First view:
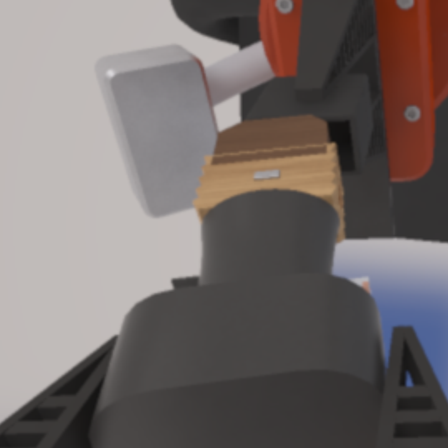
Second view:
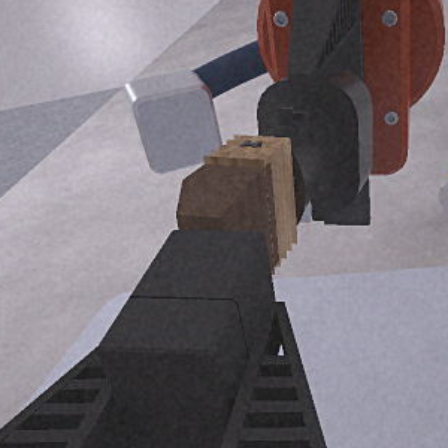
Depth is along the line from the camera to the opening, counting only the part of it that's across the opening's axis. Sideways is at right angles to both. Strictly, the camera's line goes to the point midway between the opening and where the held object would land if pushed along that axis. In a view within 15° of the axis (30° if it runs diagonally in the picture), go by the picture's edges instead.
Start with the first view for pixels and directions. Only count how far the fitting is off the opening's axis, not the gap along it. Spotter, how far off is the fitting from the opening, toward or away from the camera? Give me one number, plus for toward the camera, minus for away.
+2.8 mm
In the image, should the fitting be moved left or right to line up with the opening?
Right
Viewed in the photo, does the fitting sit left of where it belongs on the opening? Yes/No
Yes
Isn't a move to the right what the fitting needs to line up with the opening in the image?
Yes
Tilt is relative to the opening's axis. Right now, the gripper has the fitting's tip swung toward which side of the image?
Left
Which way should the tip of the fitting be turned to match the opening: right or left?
Right
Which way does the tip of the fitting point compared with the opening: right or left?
Left
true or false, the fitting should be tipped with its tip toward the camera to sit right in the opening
false
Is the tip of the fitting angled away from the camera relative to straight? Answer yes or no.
no
